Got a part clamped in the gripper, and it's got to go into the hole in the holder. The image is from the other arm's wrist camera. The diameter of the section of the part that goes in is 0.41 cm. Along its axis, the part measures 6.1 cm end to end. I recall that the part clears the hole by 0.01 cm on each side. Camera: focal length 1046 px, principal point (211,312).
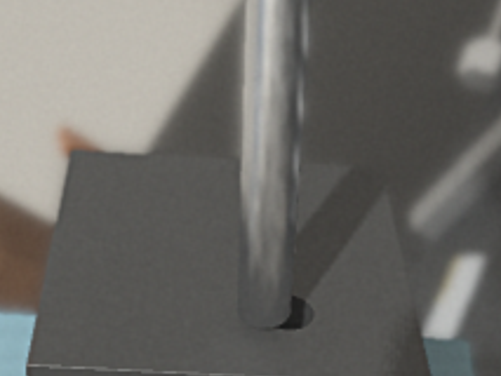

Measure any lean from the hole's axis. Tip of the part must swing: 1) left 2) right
1
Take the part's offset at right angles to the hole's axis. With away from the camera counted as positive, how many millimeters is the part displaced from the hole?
-1.1 mm
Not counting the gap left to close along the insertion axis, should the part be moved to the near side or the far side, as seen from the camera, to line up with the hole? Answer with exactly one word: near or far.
far
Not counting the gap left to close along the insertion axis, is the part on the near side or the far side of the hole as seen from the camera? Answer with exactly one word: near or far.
near
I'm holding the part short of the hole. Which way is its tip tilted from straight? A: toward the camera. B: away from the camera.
B
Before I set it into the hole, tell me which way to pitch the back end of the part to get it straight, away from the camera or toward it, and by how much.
Away from the camera by 2°
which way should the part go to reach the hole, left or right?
right
